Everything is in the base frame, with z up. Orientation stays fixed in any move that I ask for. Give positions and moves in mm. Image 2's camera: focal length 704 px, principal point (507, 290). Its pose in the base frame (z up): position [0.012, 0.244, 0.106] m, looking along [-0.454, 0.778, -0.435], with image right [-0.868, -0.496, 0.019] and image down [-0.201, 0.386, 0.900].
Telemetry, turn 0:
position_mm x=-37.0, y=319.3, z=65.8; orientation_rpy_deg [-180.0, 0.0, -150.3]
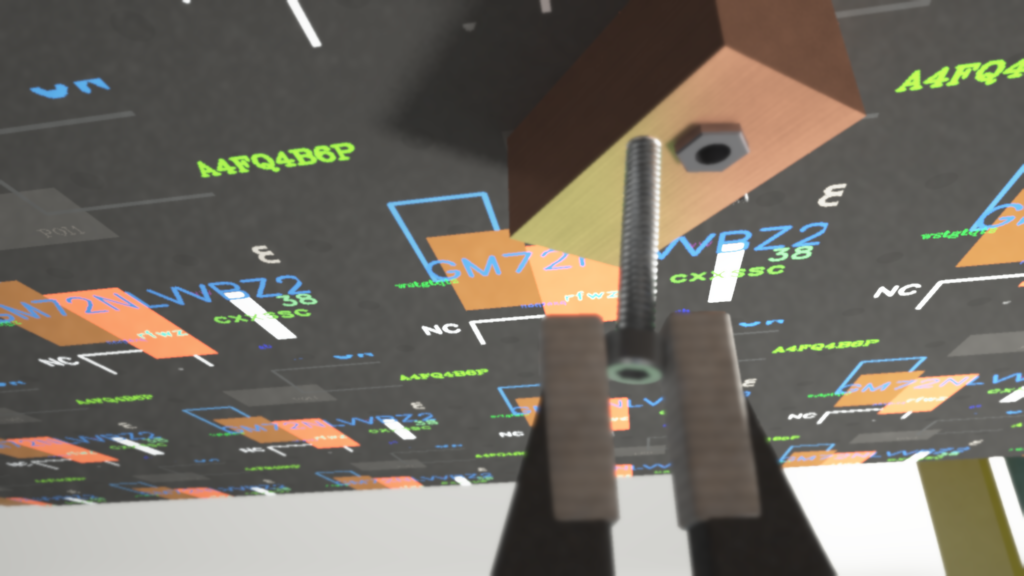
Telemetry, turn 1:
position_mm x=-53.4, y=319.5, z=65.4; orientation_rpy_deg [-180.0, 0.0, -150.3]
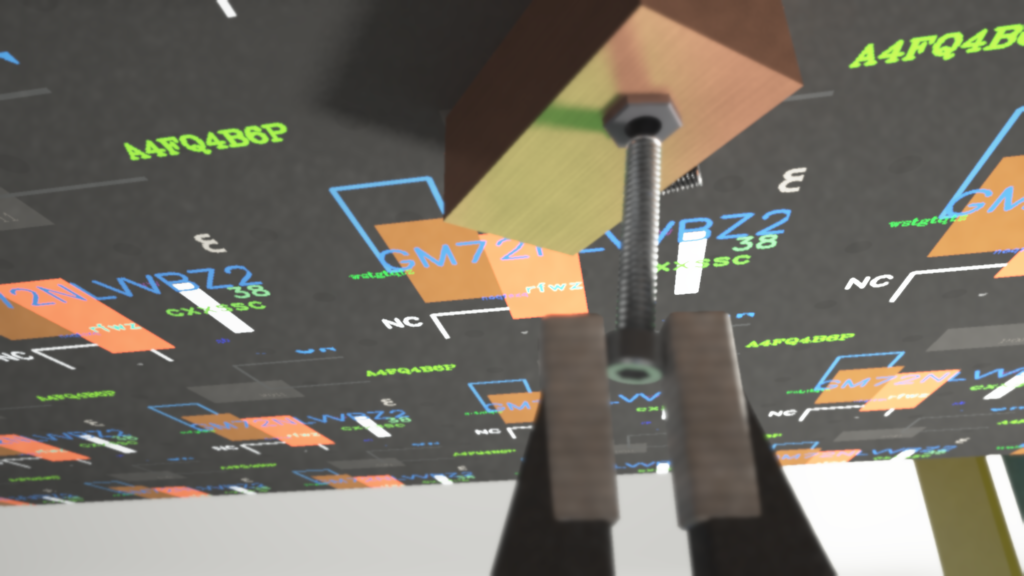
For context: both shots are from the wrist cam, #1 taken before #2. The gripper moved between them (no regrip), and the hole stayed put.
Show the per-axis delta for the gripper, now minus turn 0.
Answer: x=-16.4, y=0.2, z=-0.4

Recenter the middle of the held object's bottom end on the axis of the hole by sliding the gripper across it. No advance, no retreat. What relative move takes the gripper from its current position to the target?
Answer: x=1.3, y=-1.7, z=0.0

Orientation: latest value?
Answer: [-180.0, 0.0, -150.3]
